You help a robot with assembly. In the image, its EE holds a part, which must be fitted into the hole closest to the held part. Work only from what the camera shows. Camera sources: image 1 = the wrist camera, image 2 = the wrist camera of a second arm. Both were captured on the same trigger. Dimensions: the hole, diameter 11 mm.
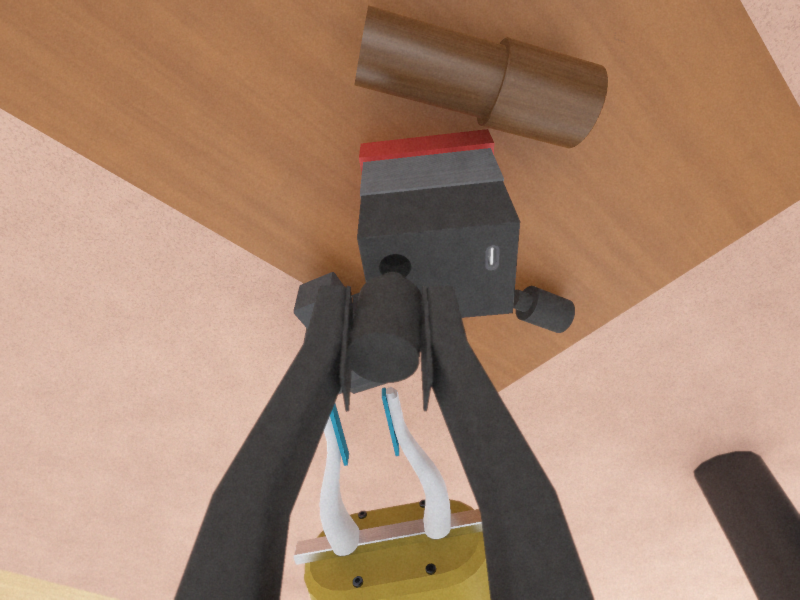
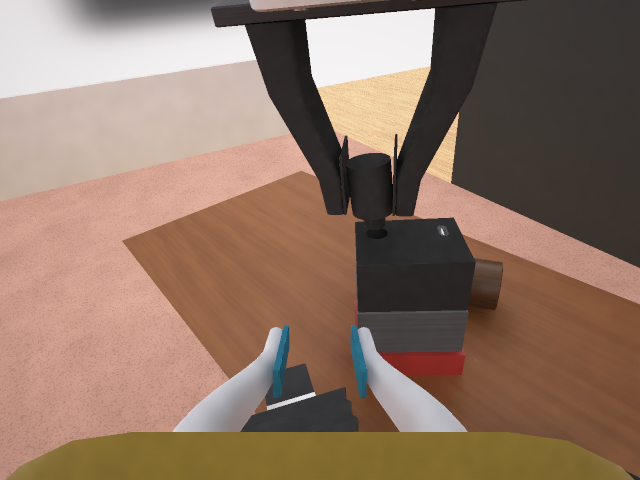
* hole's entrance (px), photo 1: (395, 267)
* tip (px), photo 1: (393, 284)
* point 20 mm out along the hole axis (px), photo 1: (395, 306)
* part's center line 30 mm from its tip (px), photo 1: (383, 350)
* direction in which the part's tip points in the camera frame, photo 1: [0.07, -0.64, 0.76]
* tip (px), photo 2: (375, 224)
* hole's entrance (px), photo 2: (376, 233)
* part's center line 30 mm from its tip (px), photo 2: (368, 167)
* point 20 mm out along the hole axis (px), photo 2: (376, 197)
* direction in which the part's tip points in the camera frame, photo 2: [0.17, 0.84, 0.51]
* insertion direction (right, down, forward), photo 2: [0.08, 0.84, 0.54]
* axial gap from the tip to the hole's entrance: 6.3 mm
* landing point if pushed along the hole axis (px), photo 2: (375, 235)
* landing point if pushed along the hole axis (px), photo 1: (392, 272)

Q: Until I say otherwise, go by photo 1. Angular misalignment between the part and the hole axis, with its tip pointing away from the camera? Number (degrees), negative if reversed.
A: 1

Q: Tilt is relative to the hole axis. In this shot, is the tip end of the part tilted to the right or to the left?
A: It's tilted to the right.

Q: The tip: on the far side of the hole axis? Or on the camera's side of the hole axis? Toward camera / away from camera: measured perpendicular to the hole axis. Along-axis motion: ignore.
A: far side

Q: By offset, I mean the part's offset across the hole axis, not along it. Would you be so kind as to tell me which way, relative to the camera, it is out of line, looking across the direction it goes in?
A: Away from the camera

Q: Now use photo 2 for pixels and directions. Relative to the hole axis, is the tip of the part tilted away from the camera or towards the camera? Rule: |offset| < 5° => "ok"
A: ok
